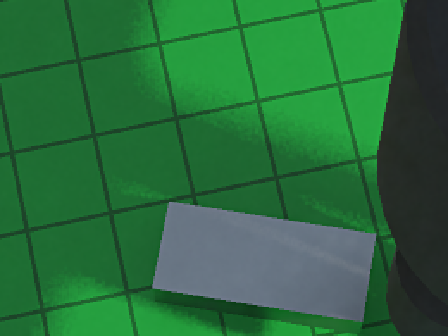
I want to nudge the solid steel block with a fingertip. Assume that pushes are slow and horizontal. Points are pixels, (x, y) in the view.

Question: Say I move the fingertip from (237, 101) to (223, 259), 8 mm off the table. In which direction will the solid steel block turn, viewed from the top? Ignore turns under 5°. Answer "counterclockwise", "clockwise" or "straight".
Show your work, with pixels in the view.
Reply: In the view, it goes mostly down.
The center of mass is at (264, 268).
The push's line passes left of the center of mass.
Pushing down, left of the center of mass, turns it counterclockwise.
Answer: counterclockwise
